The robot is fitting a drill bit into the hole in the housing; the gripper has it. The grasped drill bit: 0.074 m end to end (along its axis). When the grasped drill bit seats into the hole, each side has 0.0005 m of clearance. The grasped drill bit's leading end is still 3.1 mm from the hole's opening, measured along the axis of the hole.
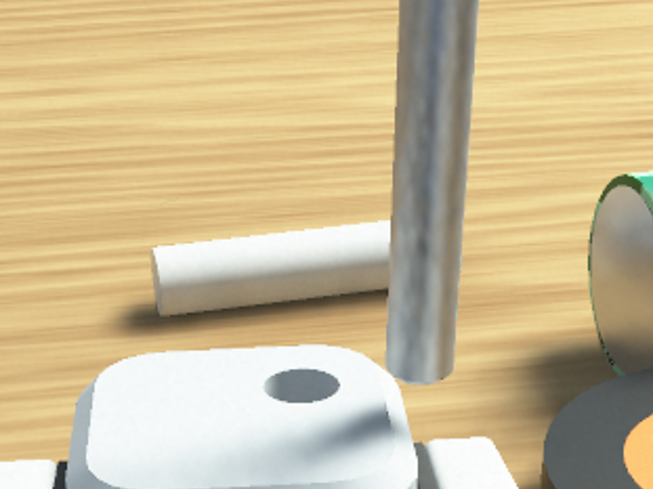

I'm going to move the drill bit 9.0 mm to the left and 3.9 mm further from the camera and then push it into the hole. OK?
Not yet. Tilt the drill bit's rear end 2 degrees further from the camera, pivoting on its leading end. Then make that move, and guide it straight in.
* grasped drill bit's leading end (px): (419, 371)
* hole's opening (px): (301, 385)
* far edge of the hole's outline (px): (302, 368)
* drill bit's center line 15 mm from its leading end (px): (429, 178)
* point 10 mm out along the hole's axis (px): (297, 264)
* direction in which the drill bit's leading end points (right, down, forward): [-0.01, 0.81, 0.59]
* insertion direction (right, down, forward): [0.02, 0.83, 0.56]
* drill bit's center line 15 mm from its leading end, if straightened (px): (422, 175)
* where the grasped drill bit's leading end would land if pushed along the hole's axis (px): (418, 408)
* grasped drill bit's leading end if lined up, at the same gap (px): (300, 349)
